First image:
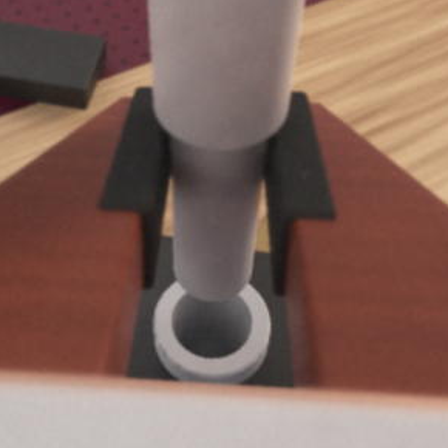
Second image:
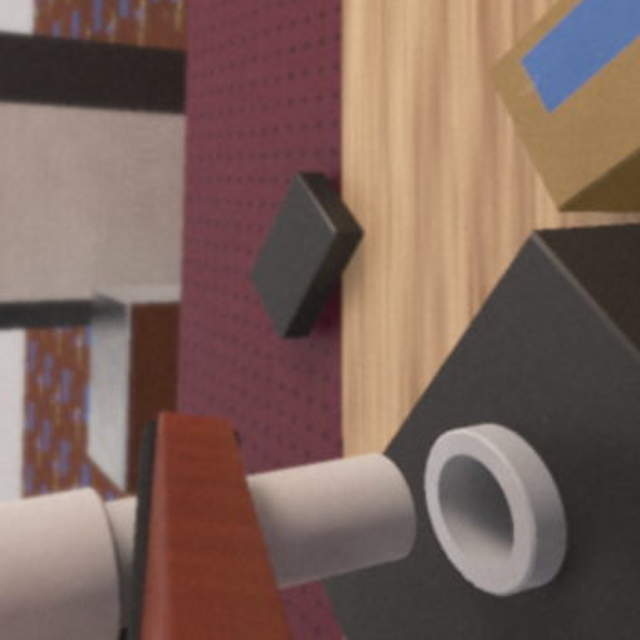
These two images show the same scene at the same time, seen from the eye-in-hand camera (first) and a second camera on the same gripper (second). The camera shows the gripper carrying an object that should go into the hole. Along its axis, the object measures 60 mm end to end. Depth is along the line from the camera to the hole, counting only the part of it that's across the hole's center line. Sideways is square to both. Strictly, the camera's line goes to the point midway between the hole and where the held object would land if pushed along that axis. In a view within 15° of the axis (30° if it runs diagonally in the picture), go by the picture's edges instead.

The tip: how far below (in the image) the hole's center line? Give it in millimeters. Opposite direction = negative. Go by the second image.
-3
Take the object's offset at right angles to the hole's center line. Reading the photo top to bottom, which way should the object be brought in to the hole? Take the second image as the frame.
Toward the bottom
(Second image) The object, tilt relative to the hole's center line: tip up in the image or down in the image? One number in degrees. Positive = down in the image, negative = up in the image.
0.2
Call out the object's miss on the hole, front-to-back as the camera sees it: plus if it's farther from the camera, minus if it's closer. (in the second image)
+2 mm
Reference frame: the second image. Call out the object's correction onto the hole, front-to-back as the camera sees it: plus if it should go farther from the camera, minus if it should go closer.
-2 mm
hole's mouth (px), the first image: (211, 320)
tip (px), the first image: (212, 267)
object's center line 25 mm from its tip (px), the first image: (217, 168)
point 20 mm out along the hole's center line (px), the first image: (213, 257)
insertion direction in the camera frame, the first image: [0.03, 0.67, 0.74]
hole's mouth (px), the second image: (473, 510)
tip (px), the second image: (384, 505)
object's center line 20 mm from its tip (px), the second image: (244, 535)
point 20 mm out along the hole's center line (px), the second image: (342, 541)
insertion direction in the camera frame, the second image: [0.92, -0.04, 0.38]
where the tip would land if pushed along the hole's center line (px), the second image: (457, 489)
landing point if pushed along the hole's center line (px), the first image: (211, 302)
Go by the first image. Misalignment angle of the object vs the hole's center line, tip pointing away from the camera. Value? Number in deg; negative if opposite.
0.0
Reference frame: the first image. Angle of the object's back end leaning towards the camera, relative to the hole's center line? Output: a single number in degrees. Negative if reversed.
0.0
